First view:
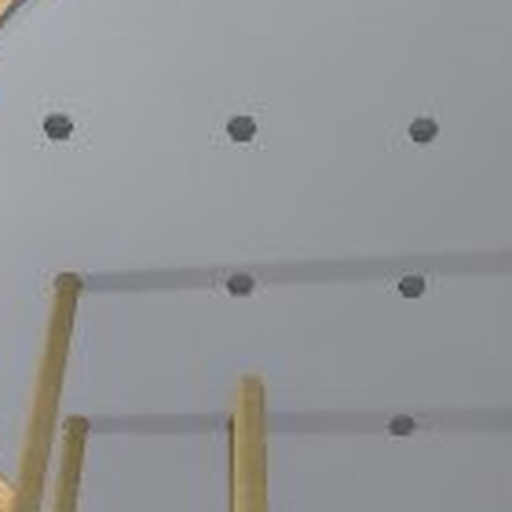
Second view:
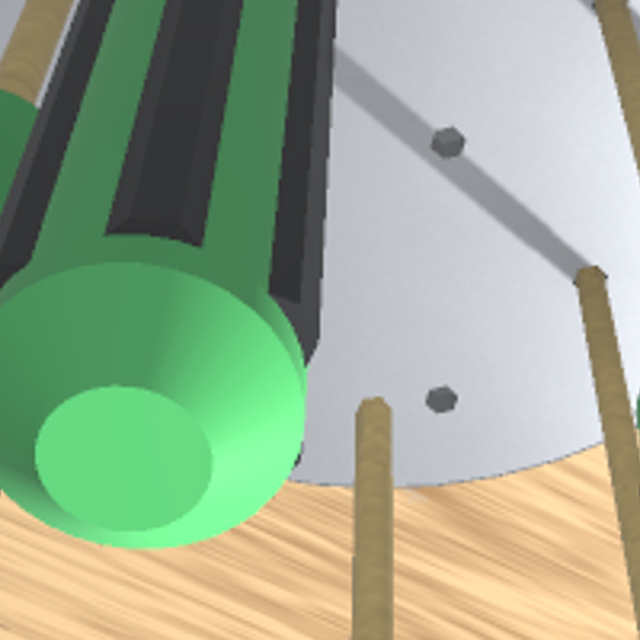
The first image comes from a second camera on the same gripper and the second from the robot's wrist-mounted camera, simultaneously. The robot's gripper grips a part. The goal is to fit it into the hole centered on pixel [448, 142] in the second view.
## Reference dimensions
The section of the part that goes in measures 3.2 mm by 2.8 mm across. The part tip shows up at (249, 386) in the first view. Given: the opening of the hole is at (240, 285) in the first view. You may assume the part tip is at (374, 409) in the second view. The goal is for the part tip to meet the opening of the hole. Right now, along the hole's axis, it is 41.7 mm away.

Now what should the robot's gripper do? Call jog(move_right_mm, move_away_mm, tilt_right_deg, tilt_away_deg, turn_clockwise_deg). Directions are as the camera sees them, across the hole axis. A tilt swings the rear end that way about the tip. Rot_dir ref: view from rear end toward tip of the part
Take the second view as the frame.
jog(7.9, -6.1, 0, 0, -8)
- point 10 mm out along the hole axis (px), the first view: (241, 322)
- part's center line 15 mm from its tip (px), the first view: (250, 466)
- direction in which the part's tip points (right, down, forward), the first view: [-0.03, -0.53, 0.84]
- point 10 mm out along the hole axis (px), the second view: (451, 185)
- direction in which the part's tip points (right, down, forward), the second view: [-0.03, -0.53, 0.84]
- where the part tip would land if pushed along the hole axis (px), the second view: (375, 197)
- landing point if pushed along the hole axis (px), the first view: (246, 217)
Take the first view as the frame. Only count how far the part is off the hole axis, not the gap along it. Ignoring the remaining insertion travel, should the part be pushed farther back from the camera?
Yes.
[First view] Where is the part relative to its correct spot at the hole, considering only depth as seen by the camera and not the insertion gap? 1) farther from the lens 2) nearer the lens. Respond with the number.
2
